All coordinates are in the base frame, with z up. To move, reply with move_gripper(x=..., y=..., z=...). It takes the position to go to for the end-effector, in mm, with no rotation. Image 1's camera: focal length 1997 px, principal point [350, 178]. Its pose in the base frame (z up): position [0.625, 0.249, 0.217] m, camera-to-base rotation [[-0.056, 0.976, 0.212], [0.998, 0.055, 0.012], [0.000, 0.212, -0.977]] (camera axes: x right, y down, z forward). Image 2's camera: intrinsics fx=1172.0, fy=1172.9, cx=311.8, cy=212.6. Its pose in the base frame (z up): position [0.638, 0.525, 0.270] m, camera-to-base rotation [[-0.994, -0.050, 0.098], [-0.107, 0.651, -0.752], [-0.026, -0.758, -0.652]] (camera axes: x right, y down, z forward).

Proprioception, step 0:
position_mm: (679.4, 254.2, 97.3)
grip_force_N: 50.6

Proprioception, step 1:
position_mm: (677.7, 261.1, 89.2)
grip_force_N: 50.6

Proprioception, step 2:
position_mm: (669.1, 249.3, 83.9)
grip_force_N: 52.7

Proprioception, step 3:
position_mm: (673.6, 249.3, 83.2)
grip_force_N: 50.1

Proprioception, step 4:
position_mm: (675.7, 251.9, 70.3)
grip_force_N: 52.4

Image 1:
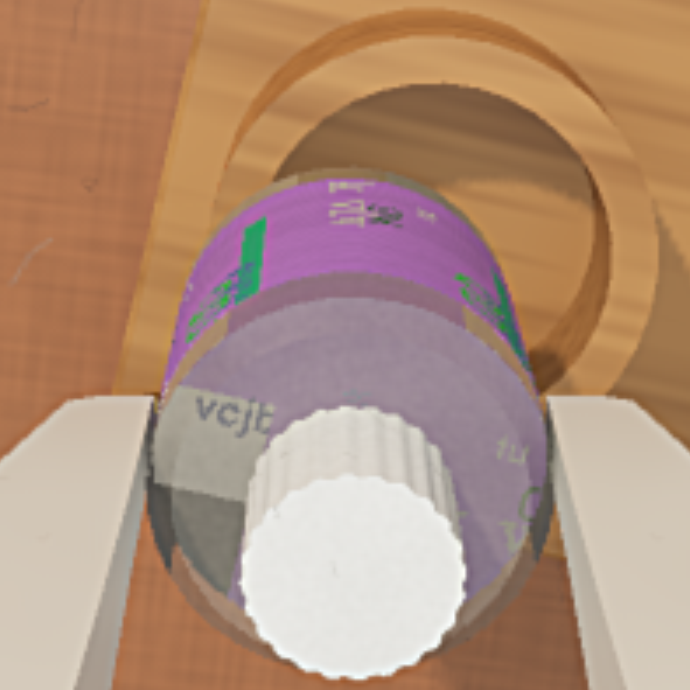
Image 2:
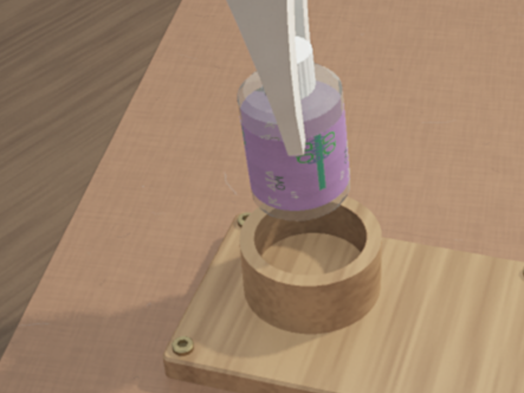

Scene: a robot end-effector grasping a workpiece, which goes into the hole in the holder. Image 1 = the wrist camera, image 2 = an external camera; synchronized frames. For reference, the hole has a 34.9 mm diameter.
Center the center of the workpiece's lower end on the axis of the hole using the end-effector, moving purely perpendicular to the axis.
move_gripper(x=672.3, y=260.1, z=70.3)
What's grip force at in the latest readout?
52.4 N
